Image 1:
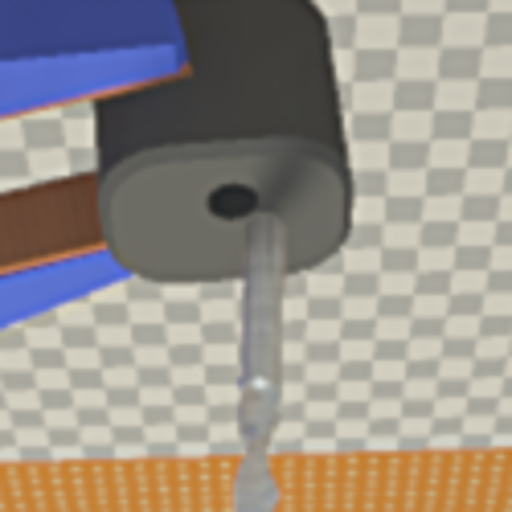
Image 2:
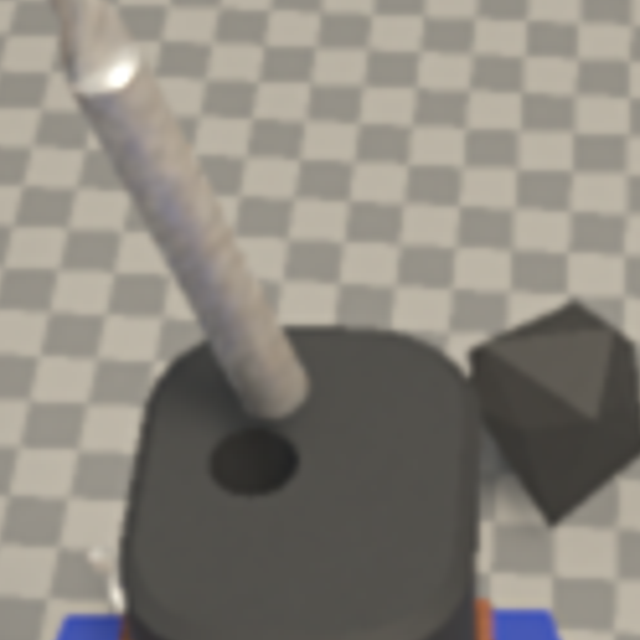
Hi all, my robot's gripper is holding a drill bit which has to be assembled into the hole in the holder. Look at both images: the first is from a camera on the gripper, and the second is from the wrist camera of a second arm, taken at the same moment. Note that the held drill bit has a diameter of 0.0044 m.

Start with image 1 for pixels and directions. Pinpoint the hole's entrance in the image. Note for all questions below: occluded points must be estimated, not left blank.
(232, 201)
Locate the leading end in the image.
(265, 227)
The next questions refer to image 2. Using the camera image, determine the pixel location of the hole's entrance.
(253, 462)
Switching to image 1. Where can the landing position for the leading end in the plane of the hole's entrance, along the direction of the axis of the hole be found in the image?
(262, 208)
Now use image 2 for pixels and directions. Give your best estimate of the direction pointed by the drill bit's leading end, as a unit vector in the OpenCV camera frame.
[0.28, 0.50, 0.82]
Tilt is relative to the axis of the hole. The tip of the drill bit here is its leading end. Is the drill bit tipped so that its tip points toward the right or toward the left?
Its tip points toward the right.
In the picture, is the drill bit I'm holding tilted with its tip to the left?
No
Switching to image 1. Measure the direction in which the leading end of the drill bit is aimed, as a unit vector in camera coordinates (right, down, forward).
[0.00, -0.72, 0.69]
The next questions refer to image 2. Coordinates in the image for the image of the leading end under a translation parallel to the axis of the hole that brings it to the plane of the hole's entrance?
(280, 424)
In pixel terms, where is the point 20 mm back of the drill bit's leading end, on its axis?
(167, 186)
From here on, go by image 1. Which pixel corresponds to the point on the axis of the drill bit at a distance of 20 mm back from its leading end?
(261, 337)
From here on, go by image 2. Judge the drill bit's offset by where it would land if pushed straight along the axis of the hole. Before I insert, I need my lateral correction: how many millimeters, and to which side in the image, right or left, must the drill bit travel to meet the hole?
2 mm, left
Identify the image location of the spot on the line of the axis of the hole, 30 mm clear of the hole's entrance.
(213, 92)
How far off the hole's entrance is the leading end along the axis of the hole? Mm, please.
3 mm
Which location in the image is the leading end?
(277, 395)
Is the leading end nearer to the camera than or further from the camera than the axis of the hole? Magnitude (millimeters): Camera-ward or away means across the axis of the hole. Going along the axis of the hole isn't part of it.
3 mm further
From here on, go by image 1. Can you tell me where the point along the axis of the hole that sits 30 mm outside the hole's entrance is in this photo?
(256, 420)
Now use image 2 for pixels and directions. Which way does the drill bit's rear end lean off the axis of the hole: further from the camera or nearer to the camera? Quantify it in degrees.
3° nearer
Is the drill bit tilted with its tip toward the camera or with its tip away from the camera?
It's tilted 3° with its tip away from the camera.
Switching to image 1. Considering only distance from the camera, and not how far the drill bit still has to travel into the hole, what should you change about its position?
Move it closer to the camera
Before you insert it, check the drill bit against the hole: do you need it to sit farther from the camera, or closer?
Closer
